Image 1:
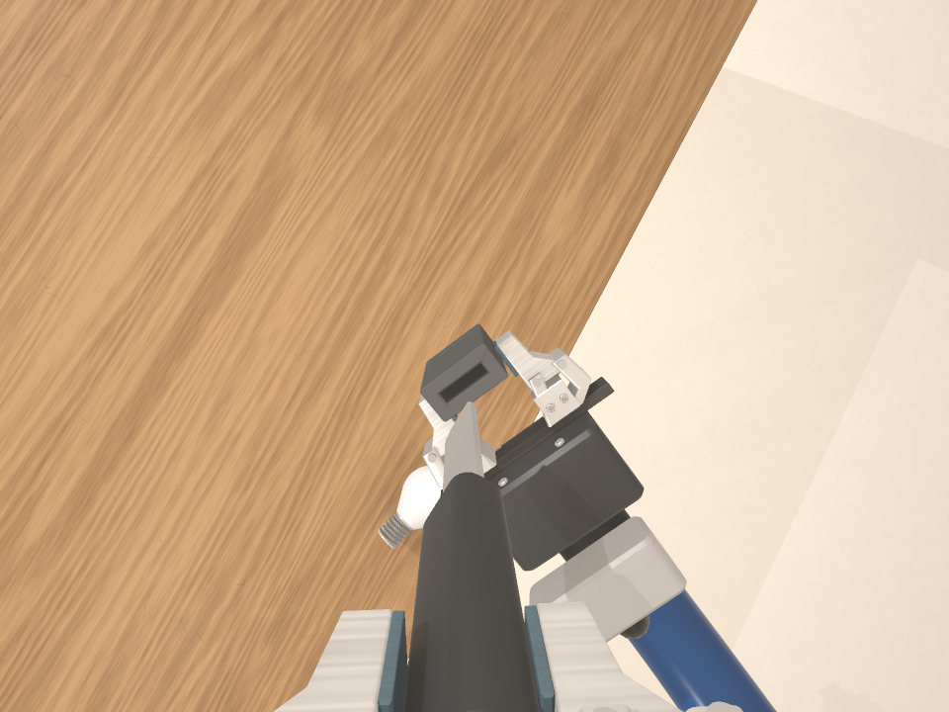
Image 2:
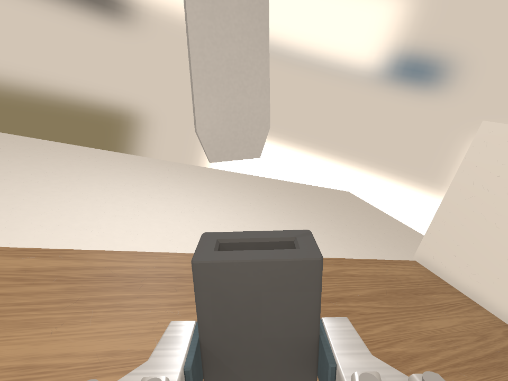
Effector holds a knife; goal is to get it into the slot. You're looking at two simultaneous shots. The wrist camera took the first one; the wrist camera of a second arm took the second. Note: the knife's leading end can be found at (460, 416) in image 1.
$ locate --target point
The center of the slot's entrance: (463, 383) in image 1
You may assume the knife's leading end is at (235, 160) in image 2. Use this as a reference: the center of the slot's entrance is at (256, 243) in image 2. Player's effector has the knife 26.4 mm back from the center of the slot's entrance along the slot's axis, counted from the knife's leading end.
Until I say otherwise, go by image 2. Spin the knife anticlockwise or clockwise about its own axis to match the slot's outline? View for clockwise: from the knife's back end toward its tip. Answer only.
Clockwise

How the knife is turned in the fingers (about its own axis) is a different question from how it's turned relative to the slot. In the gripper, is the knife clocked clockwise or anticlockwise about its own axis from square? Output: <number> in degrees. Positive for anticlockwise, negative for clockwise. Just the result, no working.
-32

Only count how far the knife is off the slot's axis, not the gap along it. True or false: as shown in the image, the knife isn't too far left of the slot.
False

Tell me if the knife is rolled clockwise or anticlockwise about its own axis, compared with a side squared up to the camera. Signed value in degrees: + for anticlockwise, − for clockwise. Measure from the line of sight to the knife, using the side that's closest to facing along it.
19

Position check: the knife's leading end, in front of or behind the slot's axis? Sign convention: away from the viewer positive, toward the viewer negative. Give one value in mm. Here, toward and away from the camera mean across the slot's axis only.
-3.3

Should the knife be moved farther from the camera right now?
Yes

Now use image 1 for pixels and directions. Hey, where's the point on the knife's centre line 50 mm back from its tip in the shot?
(461, 473)

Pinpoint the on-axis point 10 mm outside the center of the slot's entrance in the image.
(464, 390)

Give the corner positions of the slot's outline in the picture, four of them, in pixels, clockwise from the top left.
(439, 394), (480, 363), (488, 373), (447, 404)

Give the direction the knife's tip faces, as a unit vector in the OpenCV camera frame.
[-0.03, -0.23, 0.97]

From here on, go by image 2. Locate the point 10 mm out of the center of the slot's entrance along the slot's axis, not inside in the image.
(255, 212)

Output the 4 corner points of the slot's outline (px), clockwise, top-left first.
(219, 240), (293, 238), (296, 247), (217, 249)

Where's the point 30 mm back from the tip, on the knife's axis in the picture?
(229, 32)

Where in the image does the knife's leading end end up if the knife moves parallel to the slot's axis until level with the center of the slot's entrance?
(239, 249)

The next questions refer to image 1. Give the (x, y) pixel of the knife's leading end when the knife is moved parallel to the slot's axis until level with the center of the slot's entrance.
(459, 396)
